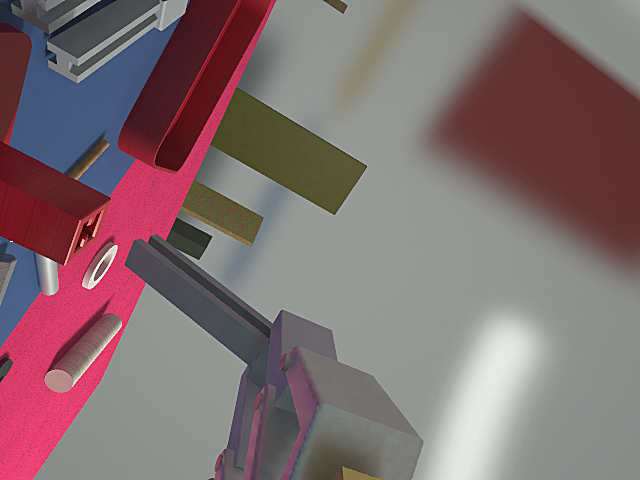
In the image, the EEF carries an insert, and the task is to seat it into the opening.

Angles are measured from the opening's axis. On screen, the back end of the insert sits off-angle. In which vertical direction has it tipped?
Down

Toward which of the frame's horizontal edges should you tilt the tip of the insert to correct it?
Toward the bottom edge

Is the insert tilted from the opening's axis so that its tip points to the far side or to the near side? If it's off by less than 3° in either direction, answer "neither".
far side

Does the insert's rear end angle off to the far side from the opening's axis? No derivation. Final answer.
no
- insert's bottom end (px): (140,249)
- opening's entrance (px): (89,231)
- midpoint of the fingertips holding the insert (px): (285,354)
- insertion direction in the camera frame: [-0.86, -0.47, -0.19]
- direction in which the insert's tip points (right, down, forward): [-0.80, -0.56, 0.19]
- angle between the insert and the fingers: 63°
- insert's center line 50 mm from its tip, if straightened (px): (253,305)
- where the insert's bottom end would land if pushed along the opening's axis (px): (95,226)
